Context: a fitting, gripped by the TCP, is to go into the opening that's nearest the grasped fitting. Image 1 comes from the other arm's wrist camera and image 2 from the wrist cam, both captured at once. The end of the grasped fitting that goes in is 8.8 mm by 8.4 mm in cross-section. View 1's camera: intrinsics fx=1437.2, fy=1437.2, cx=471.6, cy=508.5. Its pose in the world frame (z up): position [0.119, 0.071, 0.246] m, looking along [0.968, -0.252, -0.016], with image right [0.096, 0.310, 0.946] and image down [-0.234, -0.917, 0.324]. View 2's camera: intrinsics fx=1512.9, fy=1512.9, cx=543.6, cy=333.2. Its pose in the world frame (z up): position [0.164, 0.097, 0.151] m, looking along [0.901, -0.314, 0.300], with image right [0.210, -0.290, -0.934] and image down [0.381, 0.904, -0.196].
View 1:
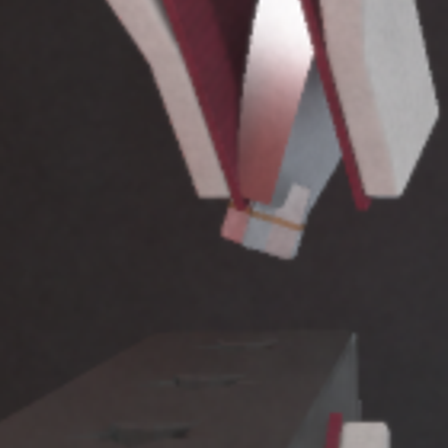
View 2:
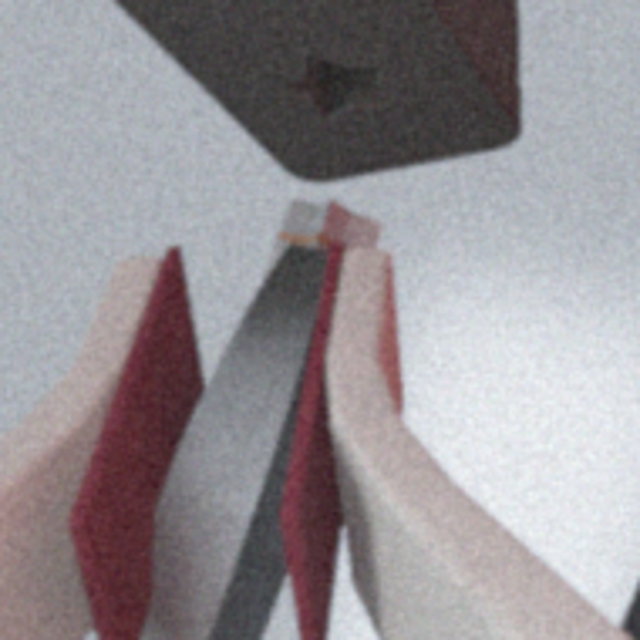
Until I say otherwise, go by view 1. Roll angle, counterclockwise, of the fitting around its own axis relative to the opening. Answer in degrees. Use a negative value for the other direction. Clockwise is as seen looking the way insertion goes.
-18
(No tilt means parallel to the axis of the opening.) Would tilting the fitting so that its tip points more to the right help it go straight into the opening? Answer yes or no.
yes
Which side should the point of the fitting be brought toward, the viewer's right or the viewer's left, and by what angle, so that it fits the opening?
The viewer's right, 19°
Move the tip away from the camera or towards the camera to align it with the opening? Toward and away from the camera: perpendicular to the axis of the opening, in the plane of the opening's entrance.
Towards
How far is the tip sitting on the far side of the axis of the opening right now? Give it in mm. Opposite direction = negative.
4.2
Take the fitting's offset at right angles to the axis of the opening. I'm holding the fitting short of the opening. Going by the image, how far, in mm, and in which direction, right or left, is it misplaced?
2.4 mm, right
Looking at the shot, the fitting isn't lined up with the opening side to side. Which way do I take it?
Left
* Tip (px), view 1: (260, 248)
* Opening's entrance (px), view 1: (243, 346)
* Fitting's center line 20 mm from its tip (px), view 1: (312, 72)
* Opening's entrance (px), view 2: (339, 88)
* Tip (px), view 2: (340, 216)
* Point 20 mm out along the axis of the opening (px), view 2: (332, 289)
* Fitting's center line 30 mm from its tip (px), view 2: (229, 533)
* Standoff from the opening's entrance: 10.4 mm
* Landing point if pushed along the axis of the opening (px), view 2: (343, 116)
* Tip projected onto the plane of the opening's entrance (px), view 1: (264, 341)
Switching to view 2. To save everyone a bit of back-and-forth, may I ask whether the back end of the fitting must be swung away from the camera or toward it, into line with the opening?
Toward
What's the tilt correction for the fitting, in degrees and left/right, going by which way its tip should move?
16° left
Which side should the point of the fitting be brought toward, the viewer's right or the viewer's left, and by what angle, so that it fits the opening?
The viewer's left, 16°
